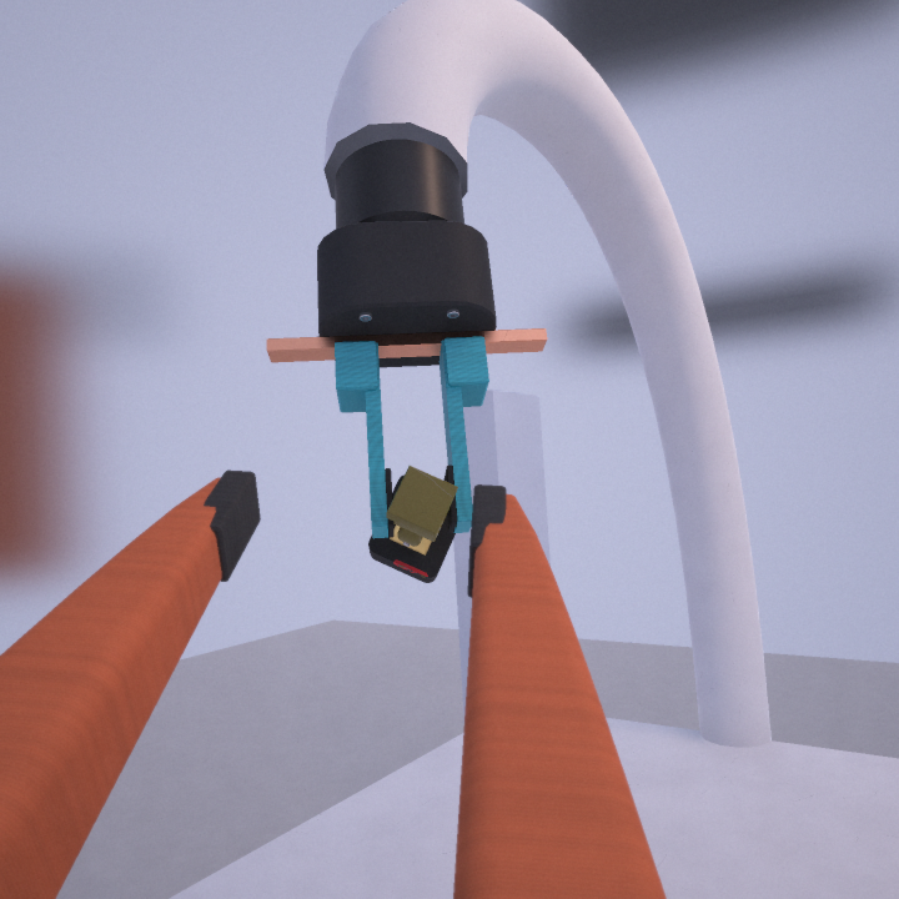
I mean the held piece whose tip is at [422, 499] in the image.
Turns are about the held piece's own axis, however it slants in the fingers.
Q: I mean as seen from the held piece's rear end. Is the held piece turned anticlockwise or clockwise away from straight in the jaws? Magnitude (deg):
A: Anticlockwise, 28°
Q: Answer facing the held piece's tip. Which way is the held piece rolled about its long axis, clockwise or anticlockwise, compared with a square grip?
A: Clockwise
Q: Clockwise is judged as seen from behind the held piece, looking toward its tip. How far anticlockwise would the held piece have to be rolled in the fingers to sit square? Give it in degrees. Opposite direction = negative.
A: -28
